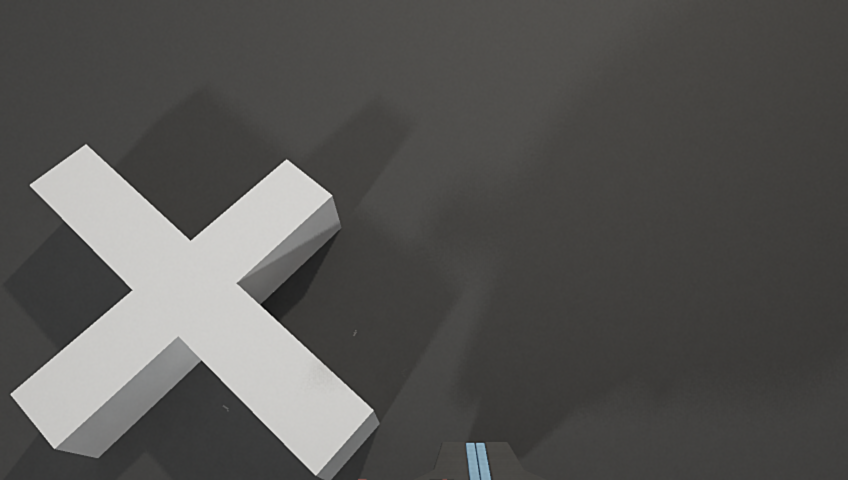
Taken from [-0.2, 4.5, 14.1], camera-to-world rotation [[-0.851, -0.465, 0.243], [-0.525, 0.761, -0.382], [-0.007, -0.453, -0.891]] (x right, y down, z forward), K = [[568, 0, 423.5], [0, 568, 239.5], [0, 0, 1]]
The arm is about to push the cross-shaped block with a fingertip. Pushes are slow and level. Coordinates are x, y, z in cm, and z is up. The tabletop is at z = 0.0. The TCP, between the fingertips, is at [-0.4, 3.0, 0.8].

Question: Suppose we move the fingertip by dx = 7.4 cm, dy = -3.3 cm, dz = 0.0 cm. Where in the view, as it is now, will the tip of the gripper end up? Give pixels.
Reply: [297, 203]

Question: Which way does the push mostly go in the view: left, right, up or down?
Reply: up

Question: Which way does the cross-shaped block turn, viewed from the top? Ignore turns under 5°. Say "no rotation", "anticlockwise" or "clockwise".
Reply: anticlockwise

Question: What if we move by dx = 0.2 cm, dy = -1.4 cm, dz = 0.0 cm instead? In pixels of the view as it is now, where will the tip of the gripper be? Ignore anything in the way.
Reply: [496, 408]

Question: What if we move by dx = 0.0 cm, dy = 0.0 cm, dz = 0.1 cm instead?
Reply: [475, 467]
